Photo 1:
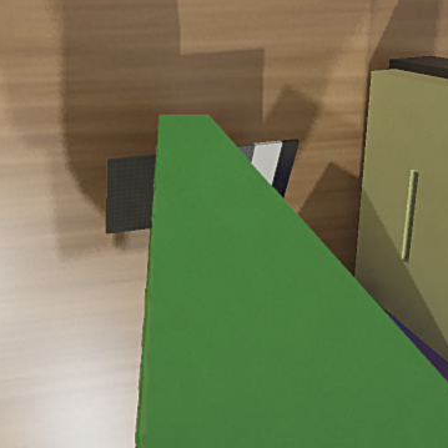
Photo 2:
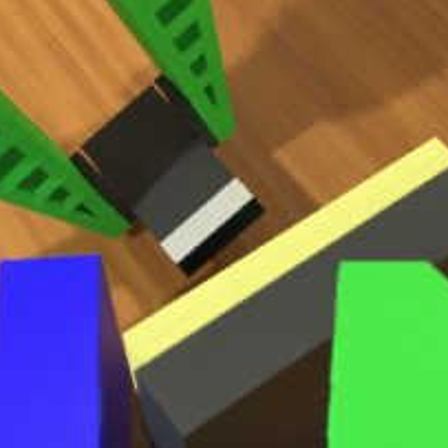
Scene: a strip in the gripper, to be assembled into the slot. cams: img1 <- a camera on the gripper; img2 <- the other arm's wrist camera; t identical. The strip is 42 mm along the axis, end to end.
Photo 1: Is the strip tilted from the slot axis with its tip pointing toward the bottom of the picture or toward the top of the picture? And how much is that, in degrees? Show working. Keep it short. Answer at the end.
Tip at [288, 177]
30 mm back along its center line: [158, 192]
If it were straight, that would be at [158, 192]
The difference has a component of 0.0 px toward the bottom of the picture
At about 4.66 px/mm, that's 0.0 / 4.66 = 0.0 mm
Its back end leans asin(0.0 / 30) = 0° that way
Answer: 0°
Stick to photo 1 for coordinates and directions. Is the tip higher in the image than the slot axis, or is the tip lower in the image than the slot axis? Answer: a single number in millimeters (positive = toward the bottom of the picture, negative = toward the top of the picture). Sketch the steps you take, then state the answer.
Tip at [288, 177], slot at [409, 217]
Gap along the axis ≈ 26.3 mm
Pushed straight in, it lands at [394, 165]
Its miss has a component of 53.7 px toward the top of the picture
Scale that way ≈ 4.49 px/mm
Offset = 53.7 / 4.49 = 12.0 mm
Answer: -12.0
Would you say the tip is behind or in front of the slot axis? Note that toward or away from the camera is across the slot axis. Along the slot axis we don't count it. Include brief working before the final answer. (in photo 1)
Photo 1: tip at [288, 177], slot at [409, 217]
Photo 2: tip at [226, 244], slot at [266, 351]
Let g be the gap along the axis, d the offset away from photo 1's camera, and s the offset downward in photo 1
s ≈ -12.0 mm
In photo 1 it looks 21.0 mm out along the axis: 0.79 g + 0.61 d + 0.03 s = 21.0
In photo 2 it looks 21.9 mm out along the axis: 0.95 g - 0.23 d + 0.23 s = 21.9
Solving: g = 26.2 mm, d = 1.1 mm
Answer: behind
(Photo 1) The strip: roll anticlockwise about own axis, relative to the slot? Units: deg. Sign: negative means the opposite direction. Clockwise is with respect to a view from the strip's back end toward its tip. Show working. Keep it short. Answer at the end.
Across its tip, its midline runs from [278, 211] to [298, 139]
Matched to the slot, that would run from [286, 220] to [290, 132]
So it's rolled about 20° clockwise
Answer: -20
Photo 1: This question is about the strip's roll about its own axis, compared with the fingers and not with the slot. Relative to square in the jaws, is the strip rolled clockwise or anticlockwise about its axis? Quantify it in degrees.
anticlockwise, 2°
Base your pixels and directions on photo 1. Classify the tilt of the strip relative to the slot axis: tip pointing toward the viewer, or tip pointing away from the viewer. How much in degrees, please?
0°
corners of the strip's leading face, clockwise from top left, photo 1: [297, 138], [299, 141], [279, 213], [278, 210]
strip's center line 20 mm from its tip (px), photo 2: [171, 180]
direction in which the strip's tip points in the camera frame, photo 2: [0.60, 0.72, -0.35]
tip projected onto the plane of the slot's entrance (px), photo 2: [307, 337]
